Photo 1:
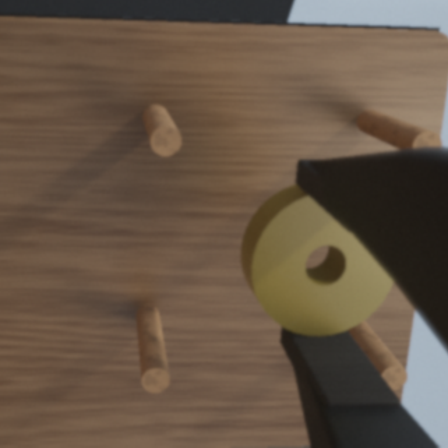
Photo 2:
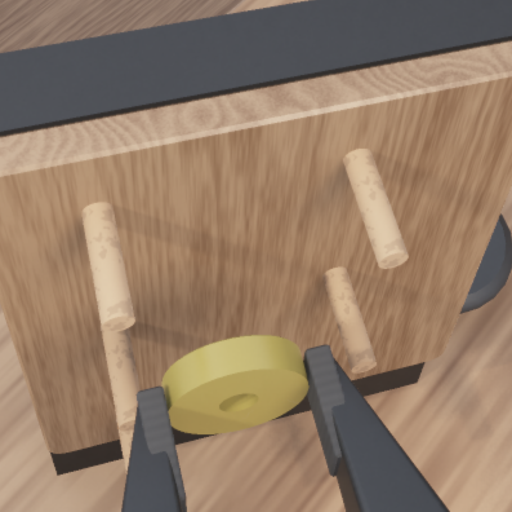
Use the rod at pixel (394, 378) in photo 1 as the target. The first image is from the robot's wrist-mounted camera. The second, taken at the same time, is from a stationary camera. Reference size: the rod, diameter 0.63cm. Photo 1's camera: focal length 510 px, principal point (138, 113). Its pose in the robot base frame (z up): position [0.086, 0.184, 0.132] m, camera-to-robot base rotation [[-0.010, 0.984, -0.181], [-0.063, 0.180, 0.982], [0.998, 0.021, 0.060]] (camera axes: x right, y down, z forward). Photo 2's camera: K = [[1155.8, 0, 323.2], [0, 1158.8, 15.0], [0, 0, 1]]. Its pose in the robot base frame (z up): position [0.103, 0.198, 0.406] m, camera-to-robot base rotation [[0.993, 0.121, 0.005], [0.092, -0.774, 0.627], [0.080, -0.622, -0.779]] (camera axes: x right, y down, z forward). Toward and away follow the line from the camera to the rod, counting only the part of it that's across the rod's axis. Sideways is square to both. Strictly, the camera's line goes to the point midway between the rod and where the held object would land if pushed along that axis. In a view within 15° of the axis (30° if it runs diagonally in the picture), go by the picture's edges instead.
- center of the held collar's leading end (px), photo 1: (309, 249)
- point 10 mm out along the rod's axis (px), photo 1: (420, 411)
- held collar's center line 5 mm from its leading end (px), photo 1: (320, 260)
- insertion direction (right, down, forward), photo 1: [-0.06, -0.19, 0.98]
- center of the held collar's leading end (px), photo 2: (231, 368)
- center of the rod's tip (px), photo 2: (393, 260)
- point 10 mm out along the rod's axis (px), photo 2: (409, 306)
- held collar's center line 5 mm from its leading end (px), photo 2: (236, 391)
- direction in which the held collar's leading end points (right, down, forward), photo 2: [-0.24, -0.74, 0.63]
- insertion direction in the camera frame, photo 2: [-0.28, -0.76, 0.58]
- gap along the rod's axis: 4.1 mm
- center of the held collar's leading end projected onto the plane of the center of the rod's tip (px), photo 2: (227, 349)
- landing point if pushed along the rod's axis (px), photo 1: (301, 240)
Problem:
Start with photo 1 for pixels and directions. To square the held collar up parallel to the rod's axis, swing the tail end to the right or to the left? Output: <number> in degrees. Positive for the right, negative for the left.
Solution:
-3
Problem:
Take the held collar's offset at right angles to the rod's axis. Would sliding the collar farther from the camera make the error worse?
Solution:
No
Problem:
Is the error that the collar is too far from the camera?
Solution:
No
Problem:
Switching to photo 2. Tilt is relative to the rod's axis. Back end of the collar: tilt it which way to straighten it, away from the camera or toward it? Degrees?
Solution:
Away from the camera, 3°
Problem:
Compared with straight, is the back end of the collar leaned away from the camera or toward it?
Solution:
Toward the camera
